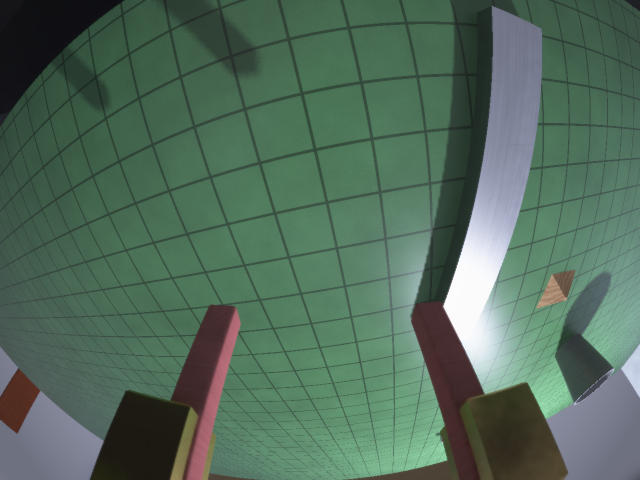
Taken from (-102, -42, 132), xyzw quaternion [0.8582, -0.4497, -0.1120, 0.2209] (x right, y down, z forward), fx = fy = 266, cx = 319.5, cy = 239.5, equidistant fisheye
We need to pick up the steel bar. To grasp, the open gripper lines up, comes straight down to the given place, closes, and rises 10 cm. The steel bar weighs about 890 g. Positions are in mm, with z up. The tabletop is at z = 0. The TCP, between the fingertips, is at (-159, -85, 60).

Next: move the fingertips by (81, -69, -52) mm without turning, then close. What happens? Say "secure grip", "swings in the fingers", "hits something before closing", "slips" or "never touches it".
secure grip
